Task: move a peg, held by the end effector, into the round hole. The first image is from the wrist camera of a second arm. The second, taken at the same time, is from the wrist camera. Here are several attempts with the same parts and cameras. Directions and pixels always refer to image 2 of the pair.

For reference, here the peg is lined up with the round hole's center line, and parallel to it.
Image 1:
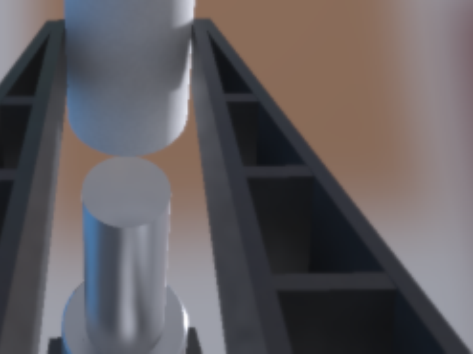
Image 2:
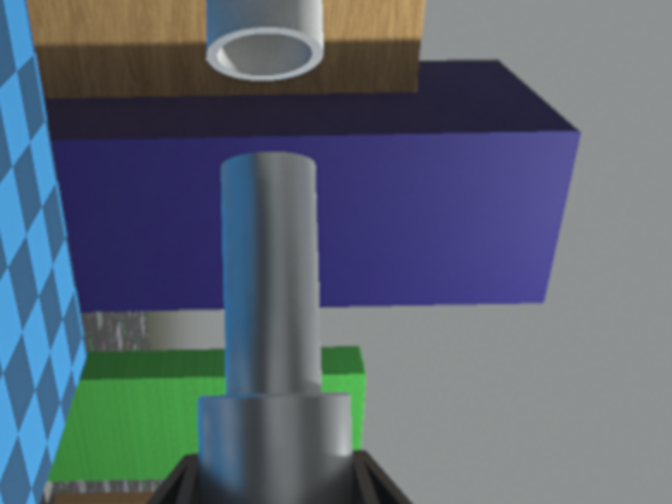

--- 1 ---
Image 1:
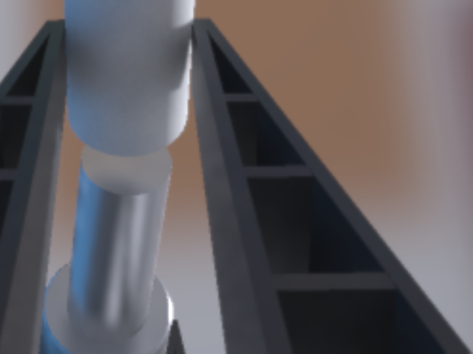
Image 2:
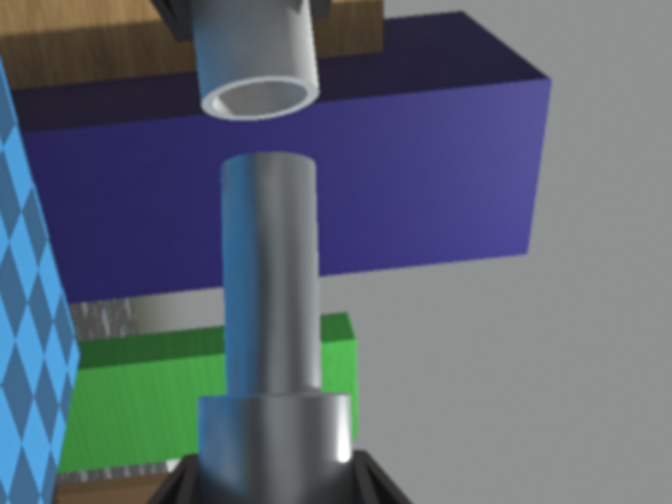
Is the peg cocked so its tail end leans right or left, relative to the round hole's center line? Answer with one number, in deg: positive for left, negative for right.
+5
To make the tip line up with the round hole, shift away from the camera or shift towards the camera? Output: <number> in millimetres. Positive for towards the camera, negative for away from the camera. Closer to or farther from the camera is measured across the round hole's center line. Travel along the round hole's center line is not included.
0.0
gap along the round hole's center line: 10.9 mm
